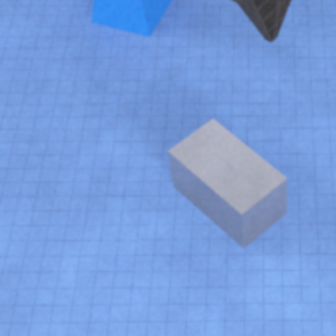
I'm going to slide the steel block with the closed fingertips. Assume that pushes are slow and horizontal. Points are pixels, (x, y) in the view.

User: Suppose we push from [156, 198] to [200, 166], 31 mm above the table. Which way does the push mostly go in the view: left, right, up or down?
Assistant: right

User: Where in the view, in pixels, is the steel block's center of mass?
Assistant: [228, 182]

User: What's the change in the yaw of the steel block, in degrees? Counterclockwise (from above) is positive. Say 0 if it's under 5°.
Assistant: -26
